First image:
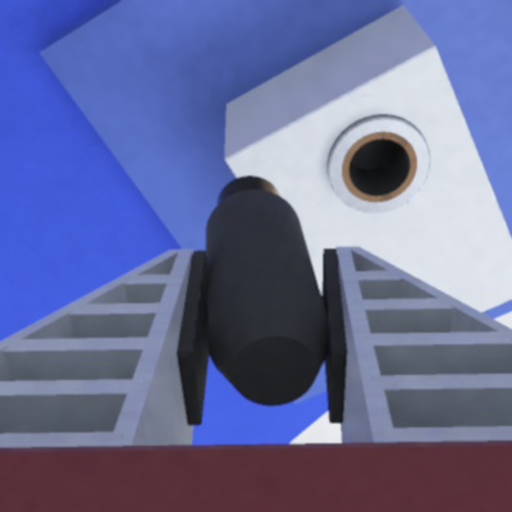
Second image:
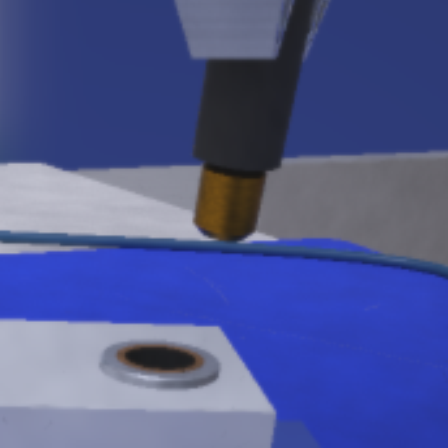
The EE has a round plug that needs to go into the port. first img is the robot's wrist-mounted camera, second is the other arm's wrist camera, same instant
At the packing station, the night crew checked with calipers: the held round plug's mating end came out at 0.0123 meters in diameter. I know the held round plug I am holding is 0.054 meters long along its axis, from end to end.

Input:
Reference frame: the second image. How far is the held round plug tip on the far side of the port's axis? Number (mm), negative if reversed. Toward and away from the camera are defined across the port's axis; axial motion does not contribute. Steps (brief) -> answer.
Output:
The second image: leading end at (222, 234), port at (160, 358)
The first image: leading end at (248, 203), port at (379, 168)
Let g be the gap along the axis, d the offset away from the second image's camera, and s the offset to the right in the second image
s ≈ 9.0 mm
In the second image it looks 24.4 mm out along the axis: 0.95 g + 0.31 d - 0.01 s = 24.4
In the first image it looks -24.8 mm across the axis (right is positive): -0.99 d + 0.12 s = -24.8
Solving: g = 17.2 mm, d = 26.1 mm
Answer: 26.1
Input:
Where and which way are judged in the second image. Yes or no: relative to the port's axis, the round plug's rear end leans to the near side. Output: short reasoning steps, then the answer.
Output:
If it were straight, the round plug would be seen about 79° from end-on
It's seen about 75° from end-on
Its rear end leans 79 - 75 = 4° to the near side, so its leading end points to the far side
Answer: yes
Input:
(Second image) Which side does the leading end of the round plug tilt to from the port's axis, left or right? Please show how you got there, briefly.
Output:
Leading end at (222, 234)
20 mm back along its center line: (242, 125)
If it were straight, that would be at (236, 123)
The difference has a component of 6.2 px right
At about 5.5 px/mm, that's 6.2 / 5.5 = 1.1 mm
Its rear end leans asin(1.1 / 20) = 3° that way, so its leading end points left
Answer: left
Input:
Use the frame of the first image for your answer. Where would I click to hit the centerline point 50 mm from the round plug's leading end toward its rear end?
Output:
(271, 353)
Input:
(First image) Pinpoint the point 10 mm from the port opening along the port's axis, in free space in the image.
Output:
(387, 189)
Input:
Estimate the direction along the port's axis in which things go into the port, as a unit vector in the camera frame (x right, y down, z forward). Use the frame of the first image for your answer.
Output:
[-0.05, -0.59, 0.80]
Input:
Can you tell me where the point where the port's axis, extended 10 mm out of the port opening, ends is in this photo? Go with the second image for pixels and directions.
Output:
(165, 303)
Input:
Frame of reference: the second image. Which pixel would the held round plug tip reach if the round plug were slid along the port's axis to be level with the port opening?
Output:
(211, 321)
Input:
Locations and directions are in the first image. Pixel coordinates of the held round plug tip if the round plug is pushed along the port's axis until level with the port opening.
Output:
(247, 165)
